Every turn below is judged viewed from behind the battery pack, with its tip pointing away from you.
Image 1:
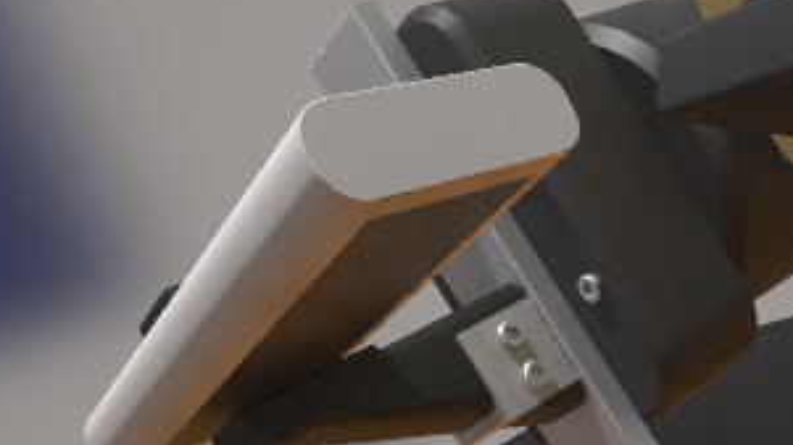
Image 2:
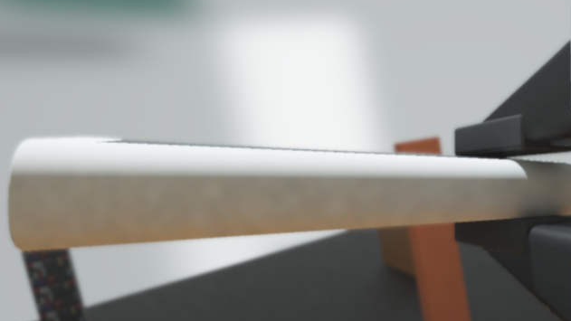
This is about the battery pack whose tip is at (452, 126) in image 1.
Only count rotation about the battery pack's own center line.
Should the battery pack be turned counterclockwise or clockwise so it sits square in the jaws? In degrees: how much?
6 degrees clockwise
